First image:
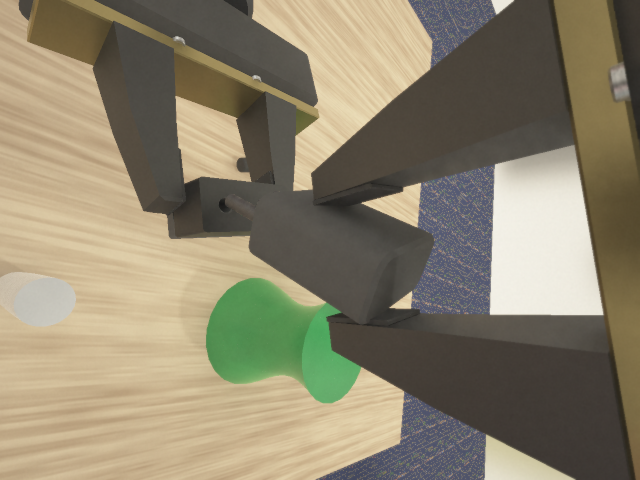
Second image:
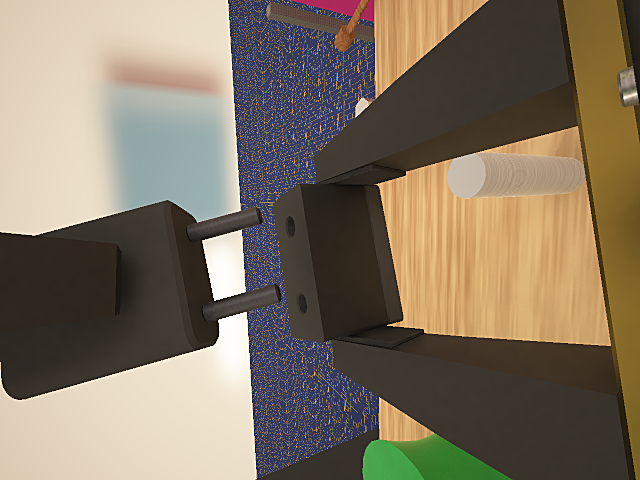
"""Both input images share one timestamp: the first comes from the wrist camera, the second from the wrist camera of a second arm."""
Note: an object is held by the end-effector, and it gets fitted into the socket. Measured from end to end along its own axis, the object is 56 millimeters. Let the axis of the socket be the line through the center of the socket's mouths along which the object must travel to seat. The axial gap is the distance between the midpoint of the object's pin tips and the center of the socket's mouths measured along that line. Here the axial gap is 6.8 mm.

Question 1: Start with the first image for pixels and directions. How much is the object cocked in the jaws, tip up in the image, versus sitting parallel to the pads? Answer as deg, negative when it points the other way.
+32

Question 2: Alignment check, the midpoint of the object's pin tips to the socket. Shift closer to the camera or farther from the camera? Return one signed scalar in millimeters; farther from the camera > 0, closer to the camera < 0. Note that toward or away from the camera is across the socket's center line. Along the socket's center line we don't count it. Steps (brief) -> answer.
The first image: tip at [253, 198], socket at [249, 206]
The second image: tip at [269, 252], socket at [295, 264]
Let g be the gap along the axis, d the offset away from the first image's camera, and s the offset downward in the first image
s ≈ -2.3 mm
In the first image it looks 1.9 mm out along the axis: 0.62 g + 0.79 d + 0.01 s = 1.9
In the second image it looks 5.6 mm out along the axis: 0.9 g - 0.14 d + 0.41 s = 5.6
Solving: g = 6.8 mm, d = -2.9 mm
Final answer: +2.9

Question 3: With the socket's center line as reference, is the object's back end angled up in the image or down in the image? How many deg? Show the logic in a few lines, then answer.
Tip at [253, 198]
50 mm back along its center line: [384, 266]
If it were straight, that would be at [387, 161]
The difference has a component of 103.6 px down in the image
At about 4.1 px/mm, that's 103.6 / 4.1 = 25.3 mm
Its back end leans asin(25.3 / 50) = 30° that way, so its tip points up in the image
Final answer: down, 30 degrees

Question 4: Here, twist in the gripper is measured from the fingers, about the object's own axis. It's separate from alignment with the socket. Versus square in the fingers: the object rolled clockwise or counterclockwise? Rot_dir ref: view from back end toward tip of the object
counterclockwise

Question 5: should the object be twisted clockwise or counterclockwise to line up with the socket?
clockwise
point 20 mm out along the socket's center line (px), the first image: [289, 196]
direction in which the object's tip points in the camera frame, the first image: [-0.77, -0.41, 0.49]
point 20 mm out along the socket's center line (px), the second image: [212, 275]
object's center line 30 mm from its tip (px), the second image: [143, 287]
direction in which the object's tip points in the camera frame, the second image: [0.96, -0.27, 0.04]
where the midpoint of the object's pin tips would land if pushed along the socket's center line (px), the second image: [296, 250]
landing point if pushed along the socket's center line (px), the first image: [241, 201]

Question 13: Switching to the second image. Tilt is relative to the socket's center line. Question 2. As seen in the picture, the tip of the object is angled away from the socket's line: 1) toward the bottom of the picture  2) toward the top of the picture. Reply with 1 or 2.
2
